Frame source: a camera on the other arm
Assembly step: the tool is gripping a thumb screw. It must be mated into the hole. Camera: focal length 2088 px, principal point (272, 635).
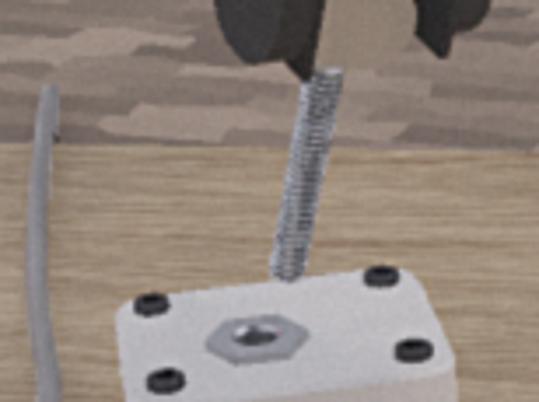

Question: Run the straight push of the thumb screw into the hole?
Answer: Not yet. Swing the thumb screw's upper end 12° to the left and 14° away from the viewer, pivoting on its lower end. Move the thumb screw 5 mm to the left and 3 mm away from the viewer. Then guide it straight in.

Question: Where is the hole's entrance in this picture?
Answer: (256, 334)

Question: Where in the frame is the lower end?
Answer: (286, 273)

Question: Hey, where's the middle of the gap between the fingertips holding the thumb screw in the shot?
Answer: (342, 37)

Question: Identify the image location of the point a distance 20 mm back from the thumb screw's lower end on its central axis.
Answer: (310, 145)

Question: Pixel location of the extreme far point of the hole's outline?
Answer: (255, 326)

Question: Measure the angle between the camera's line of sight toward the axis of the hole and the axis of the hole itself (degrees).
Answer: 66

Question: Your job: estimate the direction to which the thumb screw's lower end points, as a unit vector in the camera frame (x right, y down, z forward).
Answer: [-0.15, 0.69, 0.71]

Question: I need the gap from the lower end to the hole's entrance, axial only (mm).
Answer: 10

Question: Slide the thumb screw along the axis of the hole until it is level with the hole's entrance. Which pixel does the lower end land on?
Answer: (292, 342)
